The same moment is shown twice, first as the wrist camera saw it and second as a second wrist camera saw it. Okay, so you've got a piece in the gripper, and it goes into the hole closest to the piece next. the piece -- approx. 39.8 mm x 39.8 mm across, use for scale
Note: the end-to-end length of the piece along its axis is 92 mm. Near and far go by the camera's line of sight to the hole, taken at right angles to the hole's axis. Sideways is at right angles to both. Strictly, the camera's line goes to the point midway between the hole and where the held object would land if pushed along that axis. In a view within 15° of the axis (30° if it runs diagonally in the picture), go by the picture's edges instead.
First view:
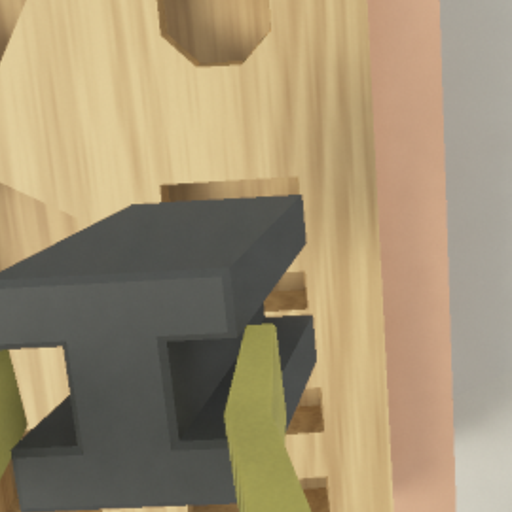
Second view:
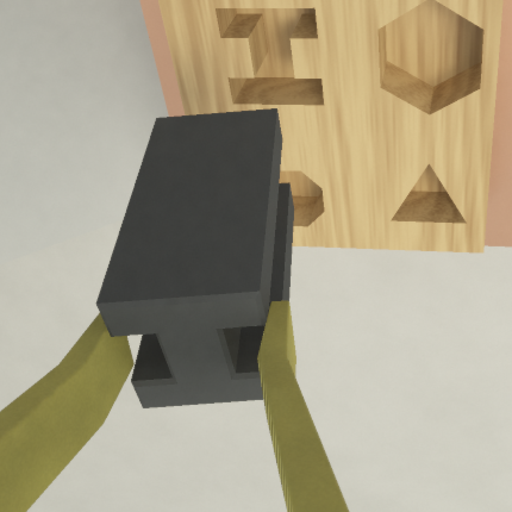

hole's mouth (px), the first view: (235, 248)
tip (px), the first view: (226, 282)
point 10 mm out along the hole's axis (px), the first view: (235, 255)
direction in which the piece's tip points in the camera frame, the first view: [0.04, -0.29, 0.96]
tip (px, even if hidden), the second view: (229, 164)
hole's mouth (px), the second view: (271, 58)
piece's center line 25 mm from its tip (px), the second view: (222, 206)
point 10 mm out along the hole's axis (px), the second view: (266, 69)
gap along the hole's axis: 73.0 mm
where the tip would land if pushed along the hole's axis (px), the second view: (274, 72)
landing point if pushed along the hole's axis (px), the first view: (233, 228)
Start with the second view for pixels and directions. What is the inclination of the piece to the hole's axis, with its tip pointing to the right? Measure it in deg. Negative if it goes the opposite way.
-9
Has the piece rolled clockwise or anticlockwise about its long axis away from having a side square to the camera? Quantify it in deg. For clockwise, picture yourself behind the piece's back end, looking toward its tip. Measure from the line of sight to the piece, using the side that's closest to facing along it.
anticlockwise, 20°
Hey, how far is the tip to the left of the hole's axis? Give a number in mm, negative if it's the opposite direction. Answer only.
-3.4
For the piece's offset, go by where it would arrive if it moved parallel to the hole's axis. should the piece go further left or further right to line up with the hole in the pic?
further left
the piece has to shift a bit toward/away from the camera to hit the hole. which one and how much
toward, 5.0 mm
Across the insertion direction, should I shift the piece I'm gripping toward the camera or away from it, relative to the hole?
I should shift it toward the camera.
